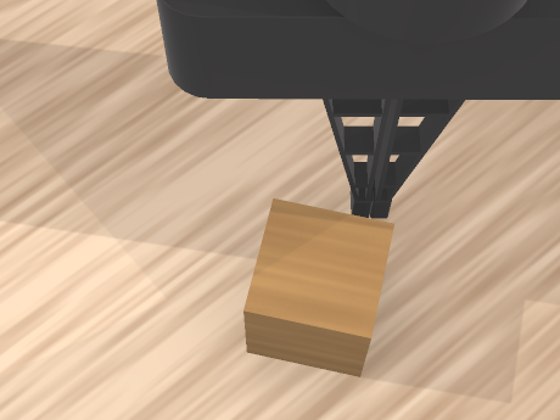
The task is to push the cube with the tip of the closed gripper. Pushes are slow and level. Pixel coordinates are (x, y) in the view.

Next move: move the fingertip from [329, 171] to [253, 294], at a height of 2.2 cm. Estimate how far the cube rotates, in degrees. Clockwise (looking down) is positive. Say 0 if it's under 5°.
-53
